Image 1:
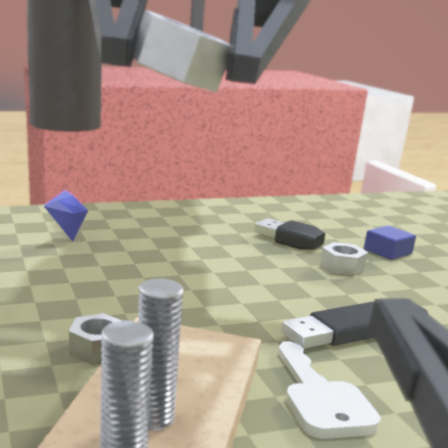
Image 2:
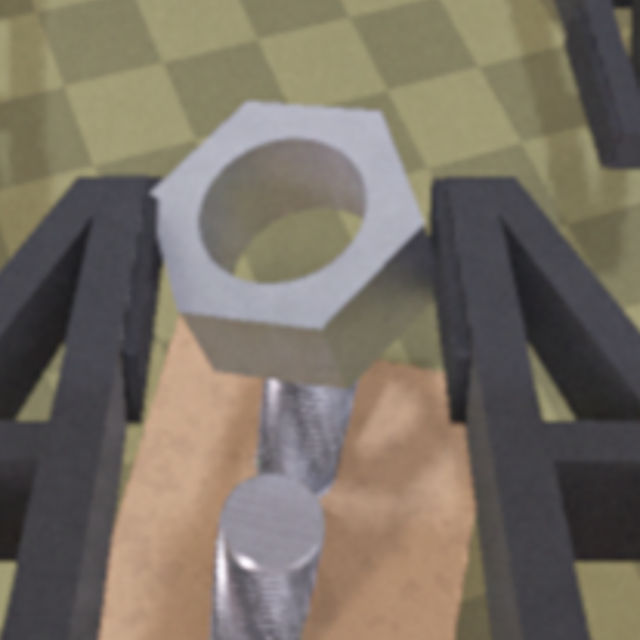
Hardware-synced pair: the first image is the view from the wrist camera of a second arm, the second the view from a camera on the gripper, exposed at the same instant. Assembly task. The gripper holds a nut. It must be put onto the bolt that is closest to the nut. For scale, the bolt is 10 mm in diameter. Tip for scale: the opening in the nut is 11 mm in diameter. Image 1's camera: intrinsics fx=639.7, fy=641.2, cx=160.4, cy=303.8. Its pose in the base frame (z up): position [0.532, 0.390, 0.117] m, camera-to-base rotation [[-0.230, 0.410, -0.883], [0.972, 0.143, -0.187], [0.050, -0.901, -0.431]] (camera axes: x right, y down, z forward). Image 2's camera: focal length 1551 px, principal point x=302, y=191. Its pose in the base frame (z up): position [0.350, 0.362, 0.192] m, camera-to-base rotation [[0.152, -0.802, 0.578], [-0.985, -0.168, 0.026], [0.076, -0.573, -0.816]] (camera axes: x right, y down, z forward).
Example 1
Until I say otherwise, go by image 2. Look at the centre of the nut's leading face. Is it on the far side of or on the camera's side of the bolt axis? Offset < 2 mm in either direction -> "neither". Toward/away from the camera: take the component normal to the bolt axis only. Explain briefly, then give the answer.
Image 2: bottom at x=311, y=277, bolt at x=272, y=520
Image 1: bottom at x=173, y=74, bolt at x=161, y=286
Let g be the gap along the axis, d the offset away from image 2's camera, and s the offset to the right in image 2
s ≈ 0.1 mm
In image 2 it looks 16.2 mm out along the axis: 0.4 g + 0.92 d = 16.2
In image 1 it looks 40.4 mm out along the axis: 0.91 g - 0.4 d + 0.08 s = 40.4
Solving: g = 43.8 mm, d = -1.4 mm
Answer: neither
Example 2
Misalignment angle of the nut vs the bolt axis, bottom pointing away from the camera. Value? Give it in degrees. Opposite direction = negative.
3
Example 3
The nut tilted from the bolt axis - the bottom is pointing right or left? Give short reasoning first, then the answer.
Bottom at x=311, y=277
10 mm back along its center line: x=276, y=195
If it were straight, that would be at x=324, y=192
The difference has a component of 47.2 px left
At about 16.09 px/mm, that's 47.2 / 16.09 = 2.9 mm
Its rear end leans asin(2.9 / 10) = 17° that way, so its bottom points right
Answer: Right
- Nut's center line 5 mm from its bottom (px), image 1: x=182, y=47
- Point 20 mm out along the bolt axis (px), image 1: x=166, y=197
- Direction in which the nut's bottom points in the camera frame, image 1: [-0.34, 0.84, 0.41]
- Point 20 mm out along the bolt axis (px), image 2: x=287, y=420
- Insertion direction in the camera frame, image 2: [-0.08, 0.57, 0.82]
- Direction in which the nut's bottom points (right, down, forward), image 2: [0.22, 0.55, 0.81]
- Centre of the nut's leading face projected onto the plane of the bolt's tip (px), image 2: x=272, y=532
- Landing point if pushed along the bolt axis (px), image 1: x=161, y=284
